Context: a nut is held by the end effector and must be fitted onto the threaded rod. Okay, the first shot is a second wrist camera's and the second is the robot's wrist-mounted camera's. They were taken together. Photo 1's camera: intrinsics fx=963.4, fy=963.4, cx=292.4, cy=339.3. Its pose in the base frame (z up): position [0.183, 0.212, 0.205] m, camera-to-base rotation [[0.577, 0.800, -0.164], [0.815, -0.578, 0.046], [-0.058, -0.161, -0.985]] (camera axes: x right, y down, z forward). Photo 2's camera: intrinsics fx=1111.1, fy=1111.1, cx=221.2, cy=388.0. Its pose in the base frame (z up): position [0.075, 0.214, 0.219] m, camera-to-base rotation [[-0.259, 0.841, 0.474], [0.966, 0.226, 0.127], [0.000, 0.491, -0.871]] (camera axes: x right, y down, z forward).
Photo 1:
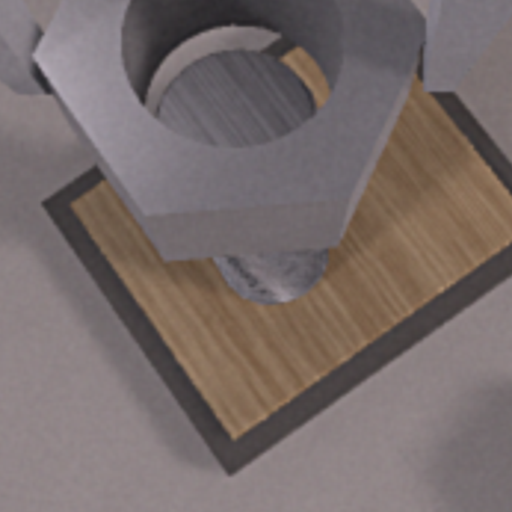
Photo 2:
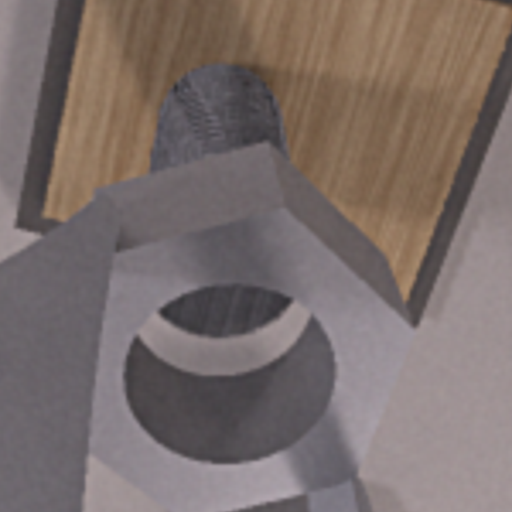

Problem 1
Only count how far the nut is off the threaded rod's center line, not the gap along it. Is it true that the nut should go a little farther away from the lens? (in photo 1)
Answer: Yes

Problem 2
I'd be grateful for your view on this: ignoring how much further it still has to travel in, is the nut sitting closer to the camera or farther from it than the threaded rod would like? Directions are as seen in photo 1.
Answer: closer

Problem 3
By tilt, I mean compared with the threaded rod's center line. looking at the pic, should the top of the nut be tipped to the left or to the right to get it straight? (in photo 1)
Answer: left

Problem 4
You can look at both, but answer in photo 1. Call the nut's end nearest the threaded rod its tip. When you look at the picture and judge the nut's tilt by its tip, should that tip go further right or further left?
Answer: The tip should go further right.

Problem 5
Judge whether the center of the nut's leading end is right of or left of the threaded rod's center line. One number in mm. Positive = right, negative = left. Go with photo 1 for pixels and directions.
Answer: +1.0

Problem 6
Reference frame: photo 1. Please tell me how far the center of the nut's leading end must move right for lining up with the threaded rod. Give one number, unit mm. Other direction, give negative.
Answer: -1.0
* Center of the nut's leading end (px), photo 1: [239, 113]
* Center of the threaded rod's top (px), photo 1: [234, 125]
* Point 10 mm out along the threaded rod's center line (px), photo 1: [225, 95]
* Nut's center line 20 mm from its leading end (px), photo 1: [233, 42]
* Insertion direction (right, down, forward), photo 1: [0.06, 0.16, 0.99]
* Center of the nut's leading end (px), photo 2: [220, 296]
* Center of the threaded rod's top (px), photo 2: [219, 266]
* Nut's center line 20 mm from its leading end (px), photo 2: [229, 377]
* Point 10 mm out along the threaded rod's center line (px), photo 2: [219, 297]
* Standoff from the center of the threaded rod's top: 6.2 mm
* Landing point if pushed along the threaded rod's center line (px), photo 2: [220, 277]
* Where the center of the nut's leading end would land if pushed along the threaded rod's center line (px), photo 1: [244, 131]

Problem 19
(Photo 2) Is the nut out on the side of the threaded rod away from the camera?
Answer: Yes

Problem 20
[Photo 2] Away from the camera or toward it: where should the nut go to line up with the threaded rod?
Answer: Toward it
